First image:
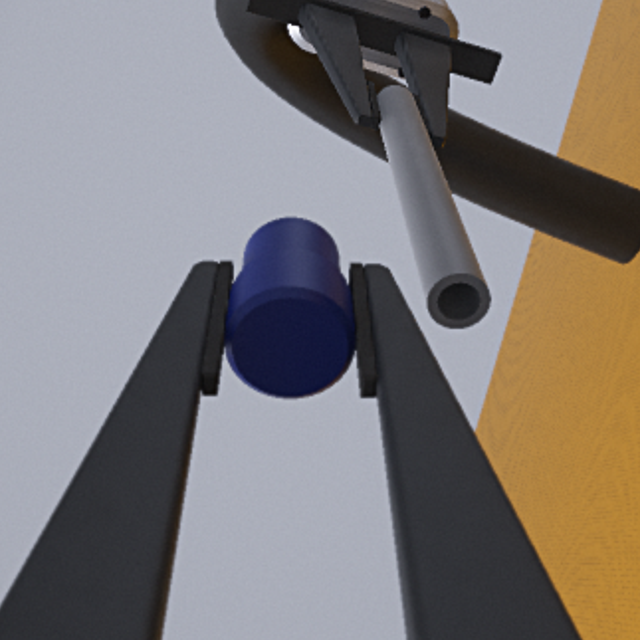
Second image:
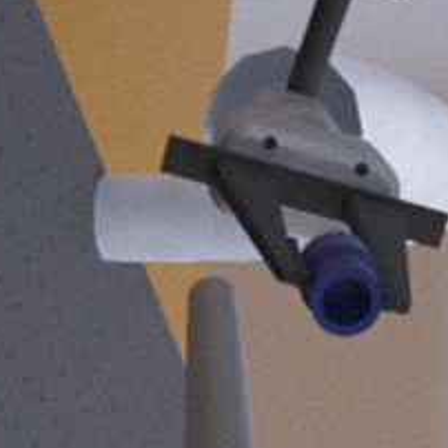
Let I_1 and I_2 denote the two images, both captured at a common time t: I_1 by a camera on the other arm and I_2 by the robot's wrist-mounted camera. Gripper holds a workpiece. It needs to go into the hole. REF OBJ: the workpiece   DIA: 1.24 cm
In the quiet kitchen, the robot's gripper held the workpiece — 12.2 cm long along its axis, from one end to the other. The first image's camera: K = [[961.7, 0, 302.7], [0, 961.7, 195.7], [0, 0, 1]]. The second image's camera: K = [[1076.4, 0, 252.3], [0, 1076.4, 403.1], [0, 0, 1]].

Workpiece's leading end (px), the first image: (458, 301)
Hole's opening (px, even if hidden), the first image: (291, 260)
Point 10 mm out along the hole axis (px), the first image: (291, 237)
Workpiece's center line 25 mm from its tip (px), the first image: (440, 243)
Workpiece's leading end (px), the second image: (212, 300)
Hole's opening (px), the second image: (346, 302)
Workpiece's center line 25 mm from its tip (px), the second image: (214, 334)
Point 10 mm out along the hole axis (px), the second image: (351, 315)
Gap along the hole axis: 0 mm
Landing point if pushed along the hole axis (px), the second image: (212, 300)
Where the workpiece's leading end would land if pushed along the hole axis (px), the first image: (459, 302)
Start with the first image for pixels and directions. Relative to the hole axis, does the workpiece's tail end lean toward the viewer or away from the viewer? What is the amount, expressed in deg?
0°
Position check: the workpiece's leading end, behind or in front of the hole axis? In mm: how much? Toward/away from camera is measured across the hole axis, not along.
Behind, 14 mm
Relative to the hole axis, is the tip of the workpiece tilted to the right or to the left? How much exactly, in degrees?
Right, 1°
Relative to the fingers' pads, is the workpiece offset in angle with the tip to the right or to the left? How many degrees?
Right, 1°
